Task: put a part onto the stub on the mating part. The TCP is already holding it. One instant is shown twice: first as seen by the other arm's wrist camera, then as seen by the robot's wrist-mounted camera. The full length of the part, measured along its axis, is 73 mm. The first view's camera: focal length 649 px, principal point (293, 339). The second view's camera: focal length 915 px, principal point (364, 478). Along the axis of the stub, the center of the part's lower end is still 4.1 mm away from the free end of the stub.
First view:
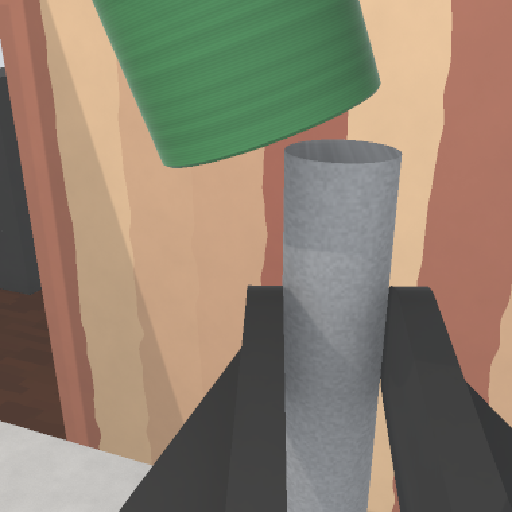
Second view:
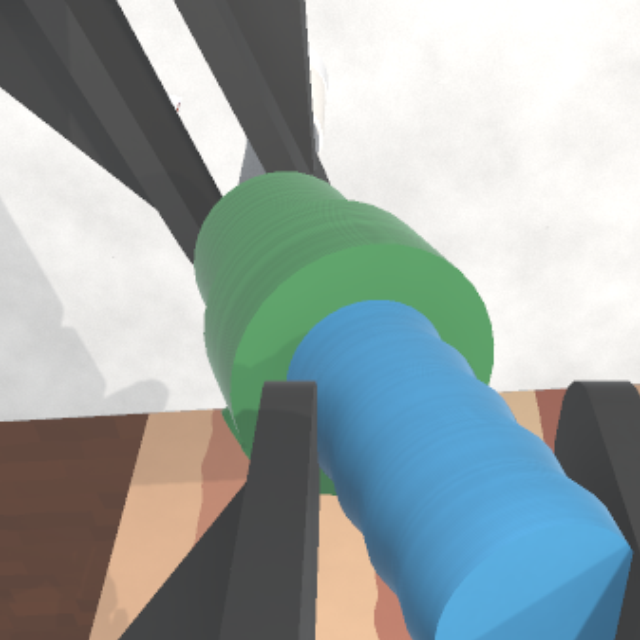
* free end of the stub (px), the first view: (343, 150)
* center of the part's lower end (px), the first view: (270, 123)
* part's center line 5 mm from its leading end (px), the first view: (252, 73)
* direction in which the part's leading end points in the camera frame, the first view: [0.33, 0.84, 0.44]
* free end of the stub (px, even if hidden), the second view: (260, 312)
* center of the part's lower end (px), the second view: (281, 260)
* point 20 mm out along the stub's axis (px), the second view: (248, 398)
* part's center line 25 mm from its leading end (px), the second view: (336, 337)
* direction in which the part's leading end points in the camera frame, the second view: [-0.32, -0.53, 0.79]
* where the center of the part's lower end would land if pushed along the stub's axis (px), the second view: (283, 245)
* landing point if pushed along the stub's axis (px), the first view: (270, 164)
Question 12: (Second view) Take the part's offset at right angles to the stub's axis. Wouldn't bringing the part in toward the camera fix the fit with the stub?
No
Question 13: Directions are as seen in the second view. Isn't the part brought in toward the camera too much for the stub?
Yes
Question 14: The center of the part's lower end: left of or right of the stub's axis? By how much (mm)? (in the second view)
2 mm right
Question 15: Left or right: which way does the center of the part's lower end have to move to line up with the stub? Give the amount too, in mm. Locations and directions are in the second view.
2 mm left
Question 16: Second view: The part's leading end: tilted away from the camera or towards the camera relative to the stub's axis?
away
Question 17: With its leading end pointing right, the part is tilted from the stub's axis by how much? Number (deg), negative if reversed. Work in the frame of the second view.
-16
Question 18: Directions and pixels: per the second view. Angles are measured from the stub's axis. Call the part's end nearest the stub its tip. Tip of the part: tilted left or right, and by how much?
Left by 16°
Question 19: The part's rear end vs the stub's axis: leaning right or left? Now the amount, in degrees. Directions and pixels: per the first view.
20 degrees left
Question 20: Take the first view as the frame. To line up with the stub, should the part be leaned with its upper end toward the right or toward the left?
Its upper end should be leaned toward the right.
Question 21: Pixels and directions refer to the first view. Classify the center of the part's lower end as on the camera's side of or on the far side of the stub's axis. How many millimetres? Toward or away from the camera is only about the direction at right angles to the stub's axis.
8 mm to the camera's side
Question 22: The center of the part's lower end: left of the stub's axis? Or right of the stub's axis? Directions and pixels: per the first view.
left
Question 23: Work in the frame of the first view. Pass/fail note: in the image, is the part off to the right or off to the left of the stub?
Off to the left
